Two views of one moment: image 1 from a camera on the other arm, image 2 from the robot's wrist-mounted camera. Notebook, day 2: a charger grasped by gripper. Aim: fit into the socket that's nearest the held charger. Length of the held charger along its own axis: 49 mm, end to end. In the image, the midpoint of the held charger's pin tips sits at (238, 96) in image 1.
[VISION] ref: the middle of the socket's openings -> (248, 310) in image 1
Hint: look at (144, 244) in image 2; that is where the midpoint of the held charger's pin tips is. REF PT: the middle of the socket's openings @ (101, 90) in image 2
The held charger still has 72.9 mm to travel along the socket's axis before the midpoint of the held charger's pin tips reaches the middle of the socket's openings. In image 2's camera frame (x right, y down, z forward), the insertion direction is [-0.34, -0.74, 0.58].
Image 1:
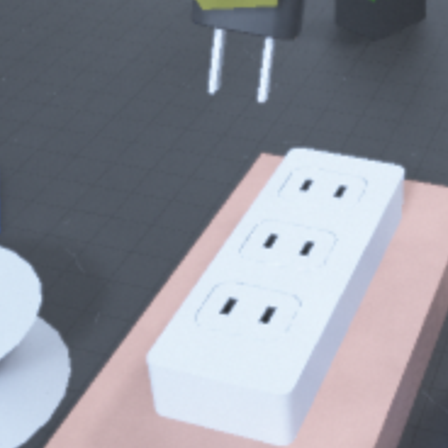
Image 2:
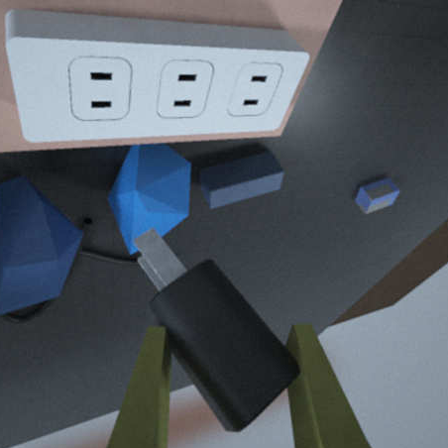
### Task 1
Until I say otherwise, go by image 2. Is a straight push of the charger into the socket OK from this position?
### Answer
Not yet. Swing the charger's back end 19 degrees left and 8 degrees closer to the camera, pivoting on its tip. Roll it 12 degrees clockwise, as seen from its back end. Shift the charger 2 mm closer to the camera. Then slide it straight in.
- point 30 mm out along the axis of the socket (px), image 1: (242, 230)
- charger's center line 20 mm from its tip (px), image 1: (248, 16)
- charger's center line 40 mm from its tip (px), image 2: (237, 367)
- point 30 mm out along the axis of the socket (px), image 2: (115, 140)
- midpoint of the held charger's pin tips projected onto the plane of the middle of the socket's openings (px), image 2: (102, 94)
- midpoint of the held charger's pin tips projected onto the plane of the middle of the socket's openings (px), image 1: (253, 310)
